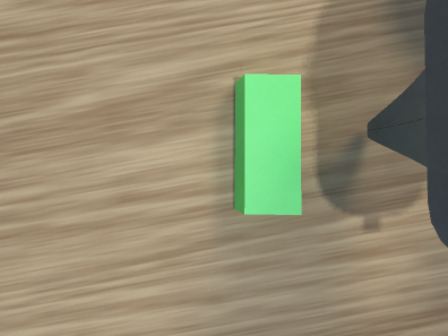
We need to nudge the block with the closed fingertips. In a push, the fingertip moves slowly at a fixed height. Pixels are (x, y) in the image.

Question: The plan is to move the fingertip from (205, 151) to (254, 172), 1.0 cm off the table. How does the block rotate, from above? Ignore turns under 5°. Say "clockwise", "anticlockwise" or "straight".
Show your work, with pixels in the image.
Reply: In the image, it goes mostly right.
The center of mass is at (266, 145).
The push's line passes below the center of mass.
Pushing right, below the center of mass, turns it counterclockwise.
Answer: anticlockwise
